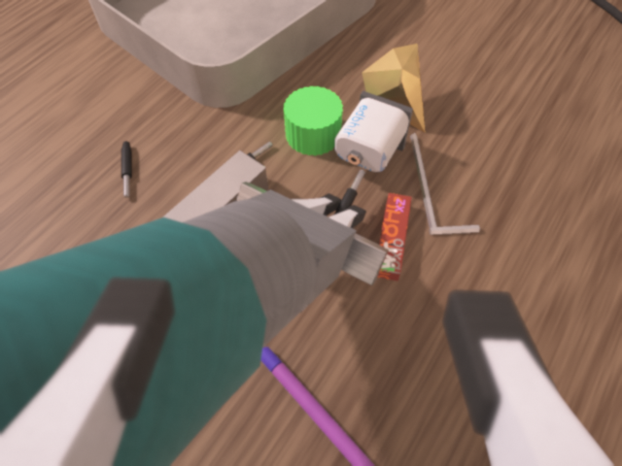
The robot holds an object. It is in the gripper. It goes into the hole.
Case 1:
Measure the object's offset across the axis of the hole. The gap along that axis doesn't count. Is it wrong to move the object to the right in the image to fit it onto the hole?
Yes

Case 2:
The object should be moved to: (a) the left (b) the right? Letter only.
a

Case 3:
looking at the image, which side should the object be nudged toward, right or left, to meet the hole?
left

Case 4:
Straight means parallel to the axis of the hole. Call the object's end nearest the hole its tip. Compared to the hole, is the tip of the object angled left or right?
Left.

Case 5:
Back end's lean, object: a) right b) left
a

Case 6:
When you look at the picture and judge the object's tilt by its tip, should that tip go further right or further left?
The tip should go further right.

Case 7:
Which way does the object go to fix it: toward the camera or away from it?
Toward the camera, 3 mm.
